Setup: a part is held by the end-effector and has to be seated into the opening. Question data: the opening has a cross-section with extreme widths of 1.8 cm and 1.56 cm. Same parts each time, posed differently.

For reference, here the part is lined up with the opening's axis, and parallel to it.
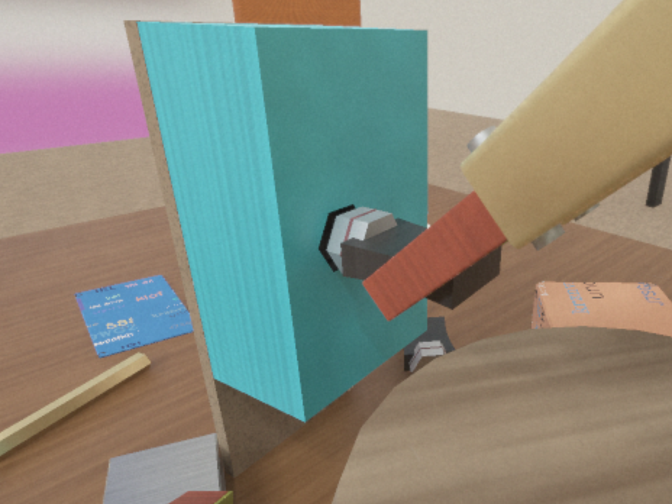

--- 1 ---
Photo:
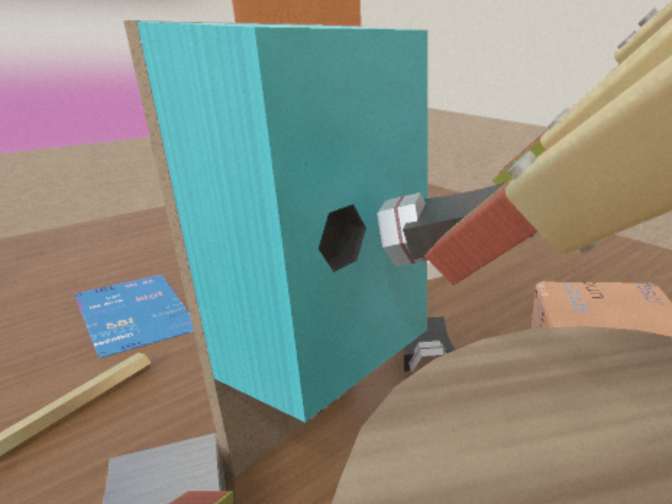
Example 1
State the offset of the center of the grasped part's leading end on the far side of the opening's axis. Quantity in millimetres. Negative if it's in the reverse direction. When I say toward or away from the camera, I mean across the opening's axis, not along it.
8.7
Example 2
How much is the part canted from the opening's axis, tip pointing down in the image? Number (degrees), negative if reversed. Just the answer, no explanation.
24.8
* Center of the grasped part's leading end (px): (389, 233)
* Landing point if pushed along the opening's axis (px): (367, 228)
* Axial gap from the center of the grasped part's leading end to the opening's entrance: 7.2 mm

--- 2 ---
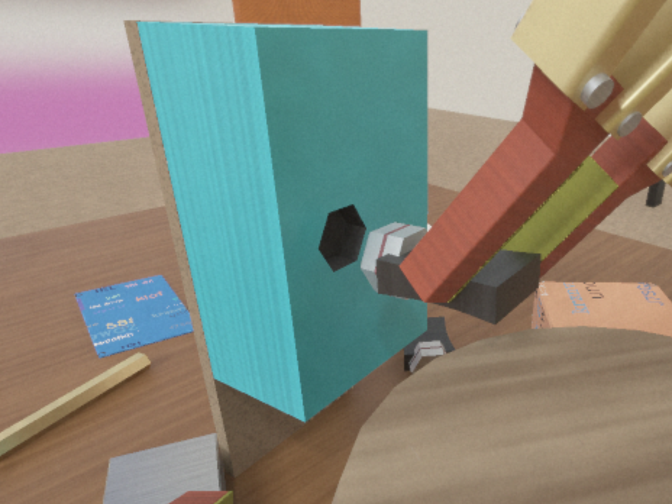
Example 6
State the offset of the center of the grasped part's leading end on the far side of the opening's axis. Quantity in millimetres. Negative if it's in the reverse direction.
1.1
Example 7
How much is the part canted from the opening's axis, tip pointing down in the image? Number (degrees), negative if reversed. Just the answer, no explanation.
2.2
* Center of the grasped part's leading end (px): (382, 256)
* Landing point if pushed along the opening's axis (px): (344, 245)
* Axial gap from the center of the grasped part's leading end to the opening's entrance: 12.2 mm

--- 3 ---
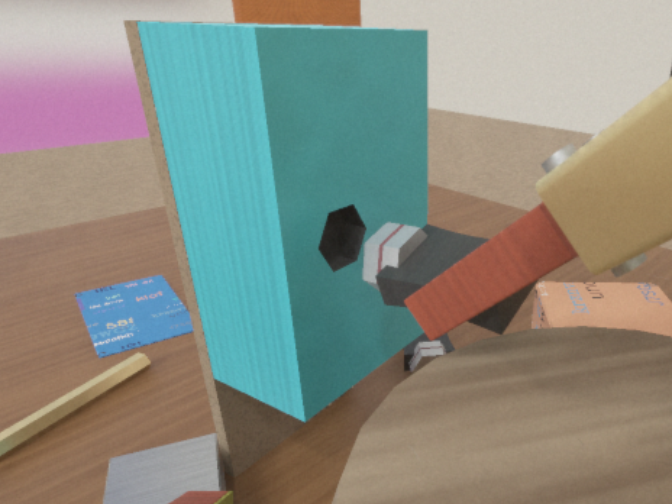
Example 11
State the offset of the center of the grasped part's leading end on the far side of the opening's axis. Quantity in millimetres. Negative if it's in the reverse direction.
0.3
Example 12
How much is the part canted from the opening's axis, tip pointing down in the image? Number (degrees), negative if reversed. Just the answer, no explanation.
3.0
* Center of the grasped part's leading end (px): (383, 258)
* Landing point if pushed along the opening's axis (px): (342, 246)
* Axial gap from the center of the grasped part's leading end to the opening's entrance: 13.0 mm

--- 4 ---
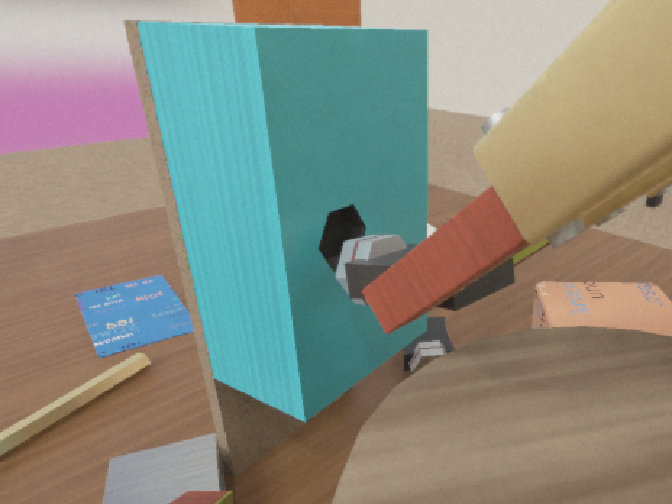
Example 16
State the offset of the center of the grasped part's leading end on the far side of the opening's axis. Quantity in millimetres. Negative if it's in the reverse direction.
-0.7
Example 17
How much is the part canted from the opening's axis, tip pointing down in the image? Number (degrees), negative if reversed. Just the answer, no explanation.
8.9
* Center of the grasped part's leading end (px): (361, 268)
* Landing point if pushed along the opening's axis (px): (335, 260)
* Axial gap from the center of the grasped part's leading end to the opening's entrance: 8.5 mm

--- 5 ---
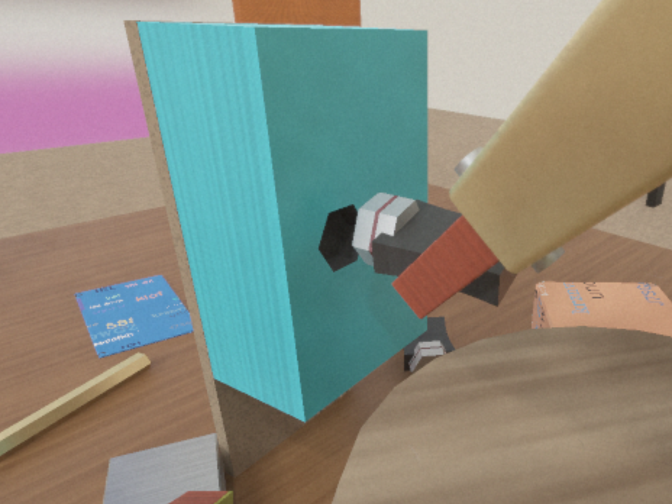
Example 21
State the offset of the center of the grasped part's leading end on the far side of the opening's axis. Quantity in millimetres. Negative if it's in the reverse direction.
-2.0
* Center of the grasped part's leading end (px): (371, 228)
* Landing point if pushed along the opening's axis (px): (342, 221)
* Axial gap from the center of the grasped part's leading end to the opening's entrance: 9.1 mm

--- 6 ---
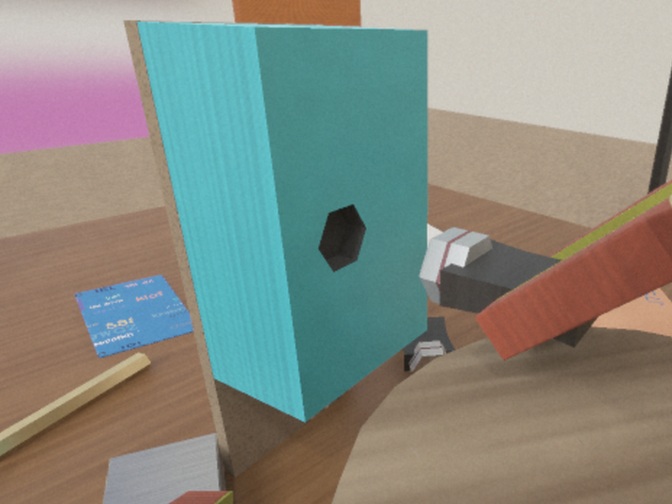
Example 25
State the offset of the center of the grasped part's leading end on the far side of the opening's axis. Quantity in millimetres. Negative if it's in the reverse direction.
0.0
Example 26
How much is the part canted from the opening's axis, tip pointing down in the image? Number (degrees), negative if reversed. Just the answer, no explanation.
-0.1
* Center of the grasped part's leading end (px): (440, 263)
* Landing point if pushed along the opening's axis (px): (343, 238)
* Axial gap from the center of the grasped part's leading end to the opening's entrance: 28.9 mm

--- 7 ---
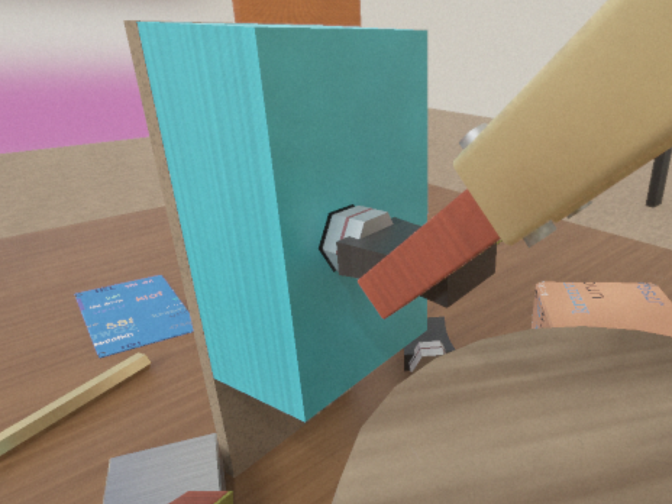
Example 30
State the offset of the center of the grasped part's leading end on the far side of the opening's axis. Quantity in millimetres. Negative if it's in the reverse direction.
-0.1
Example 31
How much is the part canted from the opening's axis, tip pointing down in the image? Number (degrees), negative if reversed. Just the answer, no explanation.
0.0
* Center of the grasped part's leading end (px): (346, 238)
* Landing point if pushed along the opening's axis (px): (343, 237)
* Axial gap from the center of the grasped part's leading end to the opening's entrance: 0.9 mm
